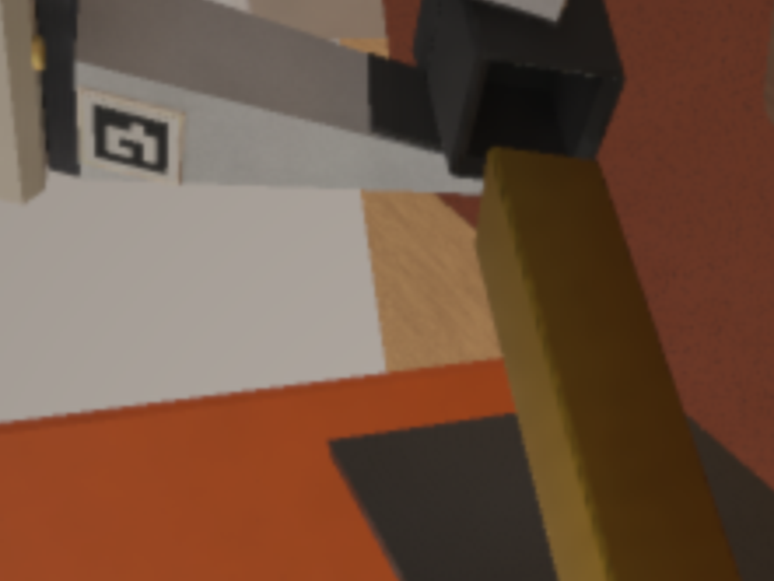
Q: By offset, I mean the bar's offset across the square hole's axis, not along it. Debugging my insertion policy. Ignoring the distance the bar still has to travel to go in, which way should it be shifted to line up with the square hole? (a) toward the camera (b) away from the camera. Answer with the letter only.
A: b

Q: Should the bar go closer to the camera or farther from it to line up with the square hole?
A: Farther

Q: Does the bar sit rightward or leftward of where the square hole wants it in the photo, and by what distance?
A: Leftward, 3 mm

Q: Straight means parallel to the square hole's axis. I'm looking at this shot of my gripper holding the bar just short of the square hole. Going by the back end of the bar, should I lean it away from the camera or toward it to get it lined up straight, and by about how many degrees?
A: Away from the camera, 14°

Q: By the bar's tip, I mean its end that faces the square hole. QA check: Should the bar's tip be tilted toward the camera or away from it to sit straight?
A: The tip should be tilted 14° toward the camera.

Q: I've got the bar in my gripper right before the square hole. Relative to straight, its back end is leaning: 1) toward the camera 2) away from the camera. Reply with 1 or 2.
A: 1
